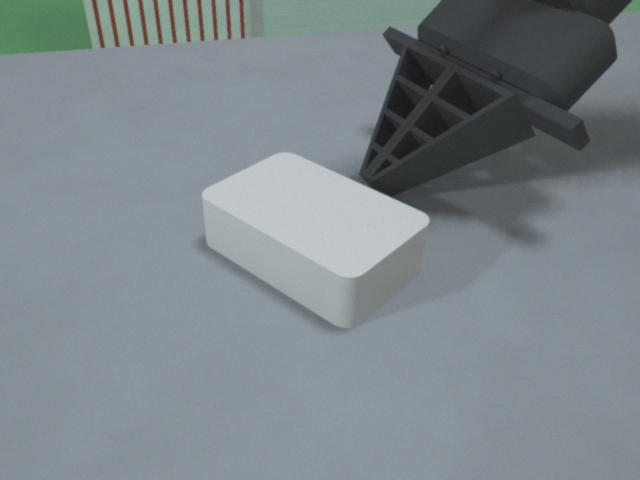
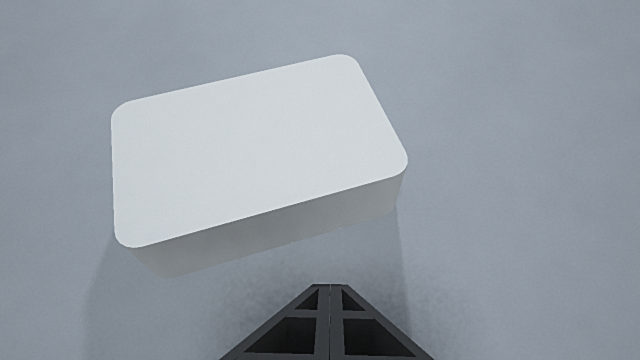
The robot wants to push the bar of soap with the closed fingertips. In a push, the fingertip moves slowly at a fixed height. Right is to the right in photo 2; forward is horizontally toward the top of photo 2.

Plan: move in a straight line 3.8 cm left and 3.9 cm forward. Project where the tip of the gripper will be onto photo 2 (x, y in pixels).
(206, 183)

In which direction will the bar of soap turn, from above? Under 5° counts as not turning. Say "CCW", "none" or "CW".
CW
